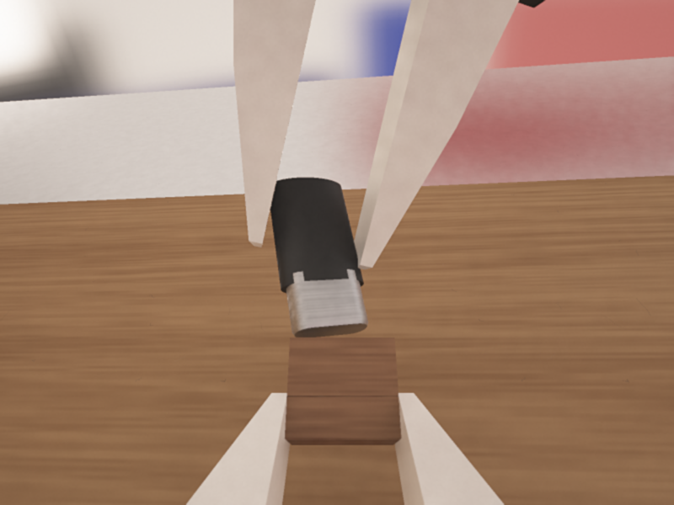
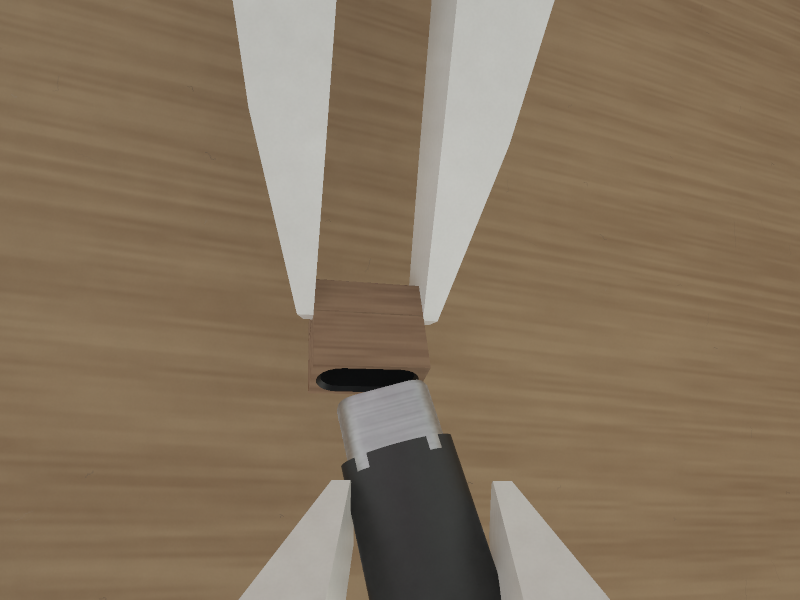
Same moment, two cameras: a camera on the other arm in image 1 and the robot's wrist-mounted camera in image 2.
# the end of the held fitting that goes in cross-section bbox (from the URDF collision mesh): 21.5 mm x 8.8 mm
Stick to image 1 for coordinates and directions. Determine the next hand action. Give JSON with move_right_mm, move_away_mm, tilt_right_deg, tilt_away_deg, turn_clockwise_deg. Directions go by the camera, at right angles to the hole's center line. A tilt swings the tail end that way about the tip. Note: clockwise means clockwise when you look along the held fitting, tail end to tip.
{"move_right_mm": 2.9, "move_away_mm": 0.5, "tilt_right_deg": 10, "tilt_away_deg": 0, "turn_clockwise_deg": 15}

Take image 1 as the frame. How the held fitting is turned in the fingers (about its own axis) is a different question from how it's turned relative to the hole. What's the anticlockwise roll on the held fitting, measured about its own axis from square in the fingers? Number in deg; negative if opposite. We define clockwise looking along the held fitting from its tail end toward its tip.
0

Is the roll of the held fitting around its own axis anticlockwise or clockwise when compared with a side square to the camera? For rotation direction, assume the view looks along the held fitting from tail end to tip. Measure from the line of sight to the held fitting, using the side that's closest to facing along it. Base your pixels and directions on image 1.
Anticlockwise
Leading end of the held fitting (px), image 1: (331,330)
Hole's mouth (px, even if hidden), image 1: (342,345)
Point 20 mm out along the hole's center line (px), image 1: (341,277)
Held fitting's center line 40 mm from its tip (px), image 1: (309,210)
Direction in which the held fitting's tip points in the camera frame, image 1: [0.18, 0.86, -0.47]
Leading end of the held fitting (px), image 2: (381,395)
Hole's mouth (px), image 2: (368,380)
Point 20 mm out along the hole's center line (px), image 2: (373,466)
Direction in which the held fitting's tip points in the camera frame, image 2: [-0.27, -0.80, 0.53]
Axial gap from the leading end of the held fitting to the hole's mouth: 3.9 mm
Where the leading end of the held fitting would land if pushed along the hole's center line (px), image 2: (380,380)
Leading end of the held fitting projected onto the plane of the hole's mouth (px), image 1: (331,344)
